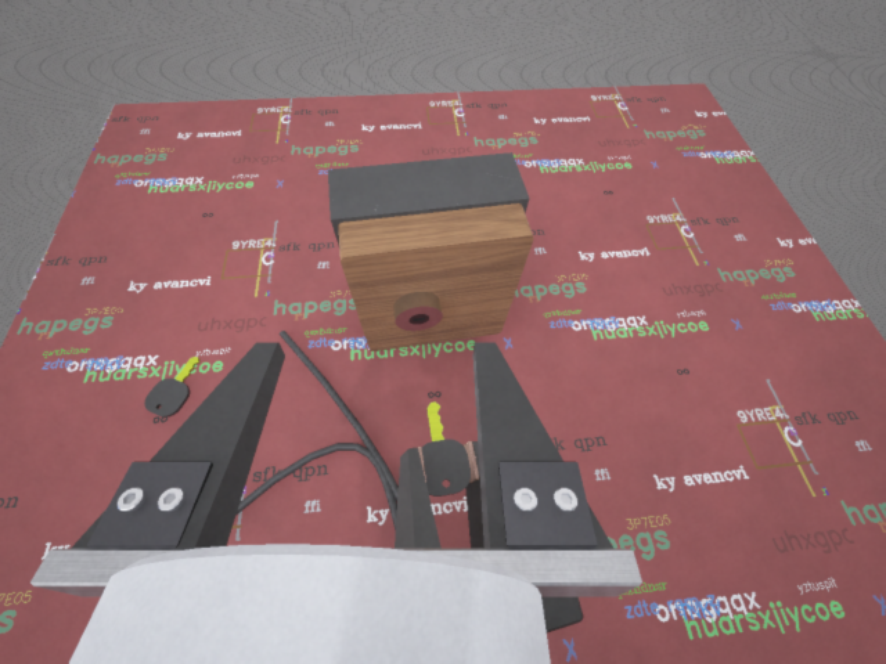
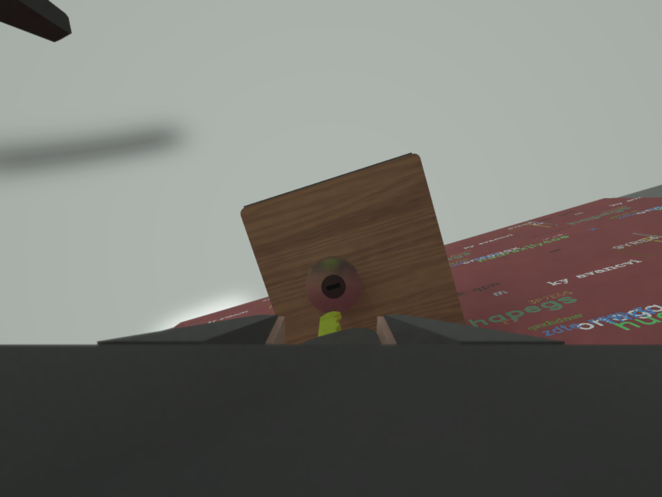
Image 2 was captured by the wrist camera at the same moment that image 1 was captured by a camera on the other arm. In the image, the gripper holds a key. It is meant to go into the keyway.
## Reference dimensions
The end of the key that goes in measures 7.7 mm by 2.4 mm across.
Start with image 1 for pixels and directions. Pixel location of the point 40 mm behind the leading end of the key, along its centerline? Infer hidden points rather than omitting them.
(444, 475)
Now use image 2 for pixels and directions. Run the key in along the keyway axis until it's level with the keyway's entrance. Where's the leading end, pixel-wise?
(331, 280)
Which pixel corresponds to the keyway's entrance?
(333, 286)
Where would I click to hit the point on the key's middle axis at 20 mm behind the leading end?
(330, 336)
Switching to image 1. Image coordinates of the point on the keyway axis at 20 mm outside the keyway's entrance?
(423, 346)
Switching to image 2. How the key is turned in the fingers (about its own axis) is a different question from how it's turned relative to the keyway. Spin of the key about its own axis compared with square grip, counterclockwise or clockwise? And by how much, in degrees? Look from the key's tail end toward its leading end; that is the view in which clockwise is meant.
Counterclockwise, 16°
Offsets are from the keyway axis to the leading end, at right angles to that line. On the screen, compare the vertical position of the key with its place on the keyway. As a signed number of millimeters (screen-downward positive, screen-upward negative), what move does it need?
+3.7 mm
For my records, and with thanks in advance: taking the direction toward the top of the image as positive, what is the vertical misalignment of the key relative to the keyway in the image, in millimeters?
+3.7 mm
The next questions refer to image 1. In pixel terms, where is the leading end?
(433, 403)
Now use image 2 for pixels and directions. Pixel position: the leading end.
(331, 315)
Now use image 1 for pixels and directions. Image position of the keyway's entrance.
(419, 319)
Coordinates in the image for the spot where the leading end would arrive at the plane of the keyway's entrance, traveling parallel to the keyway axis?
(418, 316)
